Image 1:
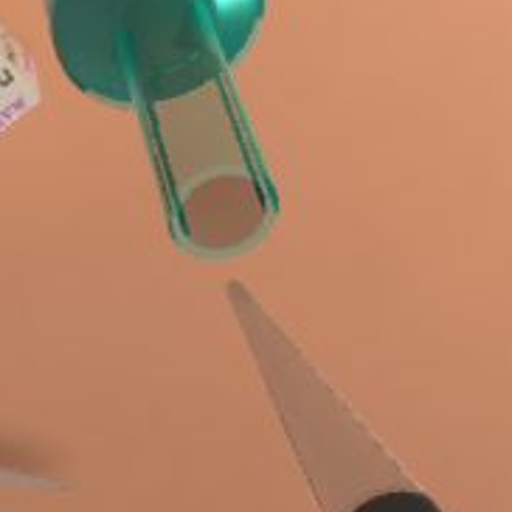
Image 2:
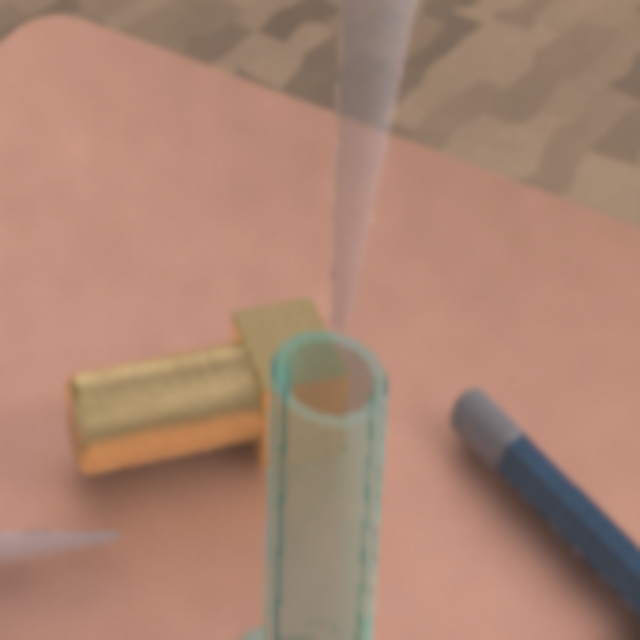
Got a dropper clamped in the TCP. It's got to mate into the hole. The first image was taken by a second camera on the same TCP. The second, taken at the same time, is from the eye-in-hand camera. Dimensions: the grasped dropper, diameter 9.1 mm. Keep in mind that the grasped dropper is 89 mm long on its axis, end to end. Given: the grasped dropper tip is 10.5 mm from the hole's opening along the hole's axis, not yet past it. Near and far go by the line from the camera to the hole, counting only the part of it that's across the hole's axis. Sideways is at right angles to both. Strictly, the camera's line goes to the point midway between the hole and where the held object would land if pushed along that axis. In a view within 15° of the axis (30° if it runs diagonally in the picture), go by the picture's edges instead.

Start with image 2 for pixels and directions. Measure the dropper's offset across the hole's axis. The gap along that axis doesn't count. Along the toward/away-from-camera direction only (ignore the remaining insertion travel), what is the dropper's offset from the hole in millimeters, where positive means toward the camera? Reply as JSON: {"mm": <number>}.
{"mm": 3.4}
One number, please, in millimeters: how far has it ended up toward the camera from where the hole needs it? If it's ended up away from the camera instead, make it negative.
+3.4 mm
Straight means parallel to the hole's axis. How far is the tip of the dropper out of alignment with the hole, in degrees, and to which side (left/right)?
3 degrees, left
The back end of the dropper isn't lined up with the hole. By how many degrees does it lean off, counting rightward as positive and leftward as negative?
+3°
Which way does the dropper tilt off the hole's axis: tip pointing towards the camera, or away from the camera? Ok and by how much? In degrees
Towards, 7°
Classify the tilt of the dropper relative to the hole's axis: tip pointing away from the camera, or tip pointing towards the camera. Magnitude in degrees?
Towards, 7°
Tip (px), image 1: (232, 287)
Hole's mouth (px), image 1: (222, 212)
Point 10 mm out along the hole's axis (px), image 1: (237, 257)
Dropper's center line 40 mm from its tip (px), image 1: (351, 475)
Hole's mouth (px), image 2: (329, 376)
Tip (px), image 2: (338, 324)
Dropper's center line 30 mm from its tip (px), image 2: (371, 54)
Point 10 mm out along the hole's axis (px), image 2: (332, 300)
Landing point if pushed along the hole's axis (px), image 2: (334, 404)
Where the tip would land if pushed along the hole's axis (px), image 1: (217, 239)
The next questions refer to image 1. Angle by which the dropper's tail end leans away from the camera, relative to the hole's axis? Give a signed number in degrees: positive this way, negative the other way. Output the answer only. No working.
-4
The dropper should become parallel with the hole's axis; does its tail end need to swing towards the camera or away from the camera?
Away
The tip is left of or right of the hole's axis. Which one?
Left
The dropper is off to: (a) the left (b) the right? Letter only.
a
